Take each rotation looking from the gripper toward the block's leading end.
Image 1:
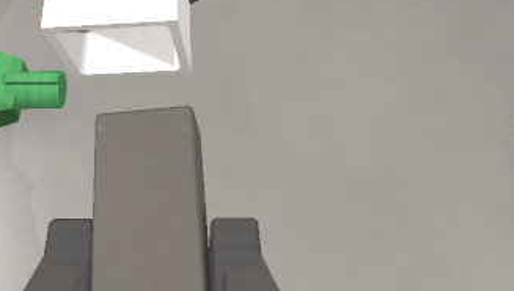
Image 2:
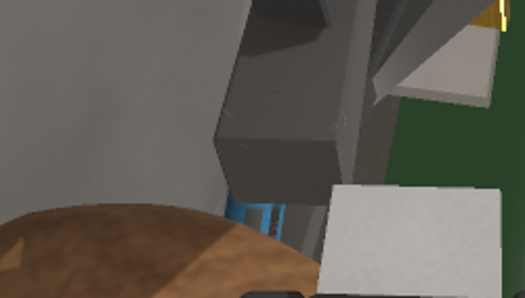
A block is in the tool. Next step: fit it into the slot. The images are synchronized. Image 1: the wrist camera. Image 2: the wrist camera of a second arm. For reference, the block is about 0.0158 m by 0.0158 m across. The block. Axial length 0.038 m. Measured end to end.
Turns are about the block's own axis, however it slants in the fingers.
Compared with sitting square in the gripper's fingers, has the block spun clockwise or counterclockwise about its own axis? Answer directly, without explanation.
counterclockwise
